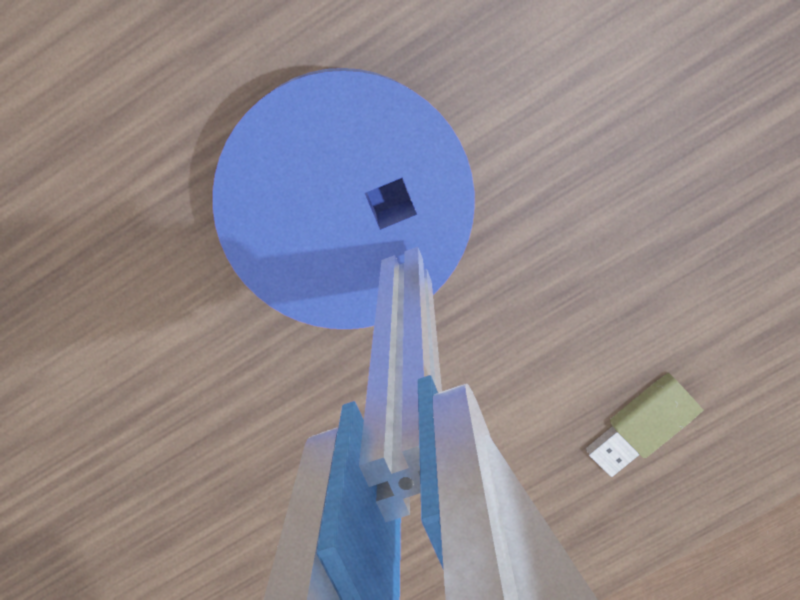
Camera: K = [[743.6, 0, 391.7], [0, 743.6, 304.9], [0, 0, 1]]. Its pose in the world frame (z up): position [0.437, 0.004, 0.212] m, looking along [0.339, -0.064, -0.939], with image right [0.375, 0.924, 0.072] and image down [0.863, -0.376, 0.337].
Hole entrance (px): [391, 203]
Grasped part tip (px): [406, 270]
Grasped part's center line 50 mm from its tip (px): [406, 349]

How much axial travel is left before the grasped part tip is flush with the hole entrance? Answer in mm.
Hard to tell from nearly end-on: roughly 0 to 13 mm. A side view would settle it.
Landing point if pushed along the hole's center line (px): [404, 262]
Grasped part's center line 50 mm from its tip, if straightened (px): [429, 345]

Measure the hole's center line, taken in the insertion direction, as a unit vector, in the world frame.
[0.00, 0.00, -1.00]

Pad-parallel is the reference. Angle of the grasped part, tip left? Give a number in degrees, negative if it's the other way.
0

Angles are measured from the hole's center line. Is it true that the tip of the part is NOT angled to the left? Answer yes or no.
yes

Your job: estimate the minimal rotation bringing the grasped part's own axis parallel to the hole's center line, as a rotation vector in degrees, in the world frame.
[-5, 1, 0]

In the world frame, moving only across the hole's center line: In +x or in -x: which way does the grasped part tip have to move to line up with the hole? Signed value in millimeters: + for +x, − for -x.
-16.1

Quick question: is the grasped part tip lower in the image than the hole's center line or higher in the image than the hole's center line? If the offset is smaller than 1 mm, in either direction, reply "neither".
Lower

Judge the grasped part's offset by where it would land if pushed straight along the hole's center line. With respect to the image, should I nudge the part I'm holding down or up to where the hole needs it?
up

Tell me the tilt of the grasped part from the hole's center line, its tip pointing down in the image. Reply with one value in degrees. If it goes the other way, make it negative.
-1

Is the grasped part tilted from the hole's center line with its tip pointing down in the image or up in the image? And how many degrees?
Up, 1°
